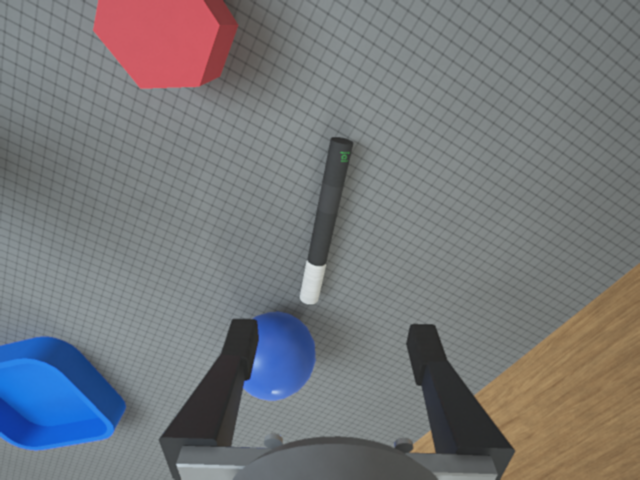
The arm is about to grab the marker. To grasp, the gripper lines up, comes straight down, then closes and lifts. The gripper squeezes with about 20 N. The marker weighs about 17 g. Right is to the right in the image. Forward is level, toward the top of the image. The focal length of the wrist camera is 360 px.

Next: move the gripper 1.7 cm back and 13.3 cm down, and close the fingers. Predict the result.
It's held firmly, and lifts cleanly.
